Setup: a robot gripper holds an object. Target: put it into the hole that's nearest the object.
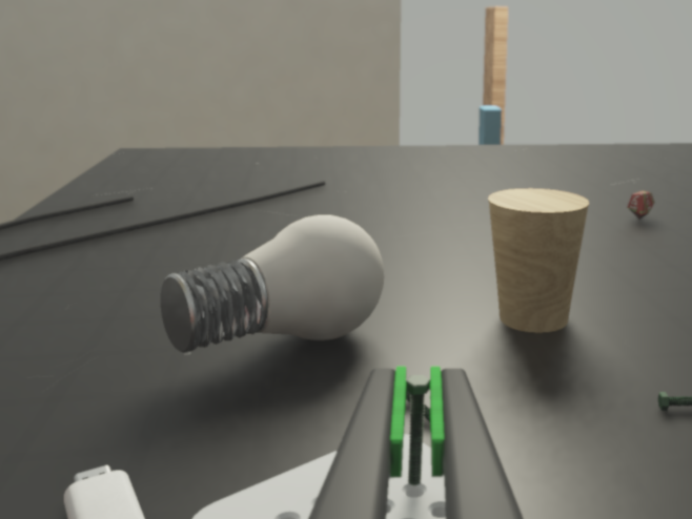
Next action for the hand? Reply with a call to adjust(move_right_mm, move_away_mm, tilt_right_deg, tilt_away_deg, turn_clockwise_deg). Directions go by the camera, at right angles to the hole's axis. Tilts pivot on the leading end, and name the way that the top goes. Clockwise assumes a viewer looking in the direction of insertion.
adjust(0.0, 0.2, -1, 0, 0)
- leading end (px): (414, 482)
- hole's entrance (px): (414, 489)
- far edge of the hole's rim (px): (414, 484)
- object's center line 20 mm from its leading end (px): (417, 392)
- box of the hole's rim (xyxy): [405, 484, 423, 495]
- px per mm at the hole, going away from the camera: 2.9
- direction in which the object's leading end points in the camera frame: [-0.05, 0.99, 0.15]
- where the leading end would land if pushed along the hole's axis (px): (414, 490)
